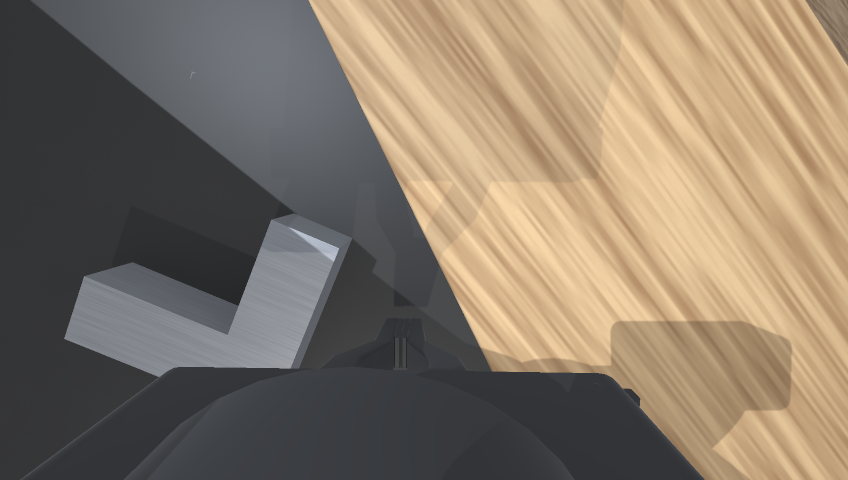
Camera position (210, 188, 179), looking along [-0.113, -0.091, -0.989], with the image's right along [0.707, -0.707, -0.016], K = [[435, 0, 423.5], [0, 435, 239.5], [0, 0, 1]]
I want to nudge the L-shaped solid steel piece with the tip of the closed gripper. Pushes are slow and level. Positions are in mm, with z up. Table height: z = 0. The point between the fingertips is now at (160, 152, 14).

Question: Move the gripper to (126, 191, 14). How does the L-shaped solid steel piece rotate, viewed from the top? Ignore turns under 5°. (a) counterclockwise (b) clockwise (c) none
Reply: c

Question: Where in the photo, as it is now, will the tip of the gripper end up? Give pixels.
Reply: (275, 324)

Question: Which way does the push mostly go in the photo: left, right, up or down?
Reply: left

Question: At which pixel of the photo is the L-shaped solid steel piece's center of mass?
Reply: (231, 318)

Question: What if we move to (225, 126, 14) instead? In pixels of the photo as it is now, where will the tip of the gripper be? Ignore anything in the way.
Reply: (571, 265)
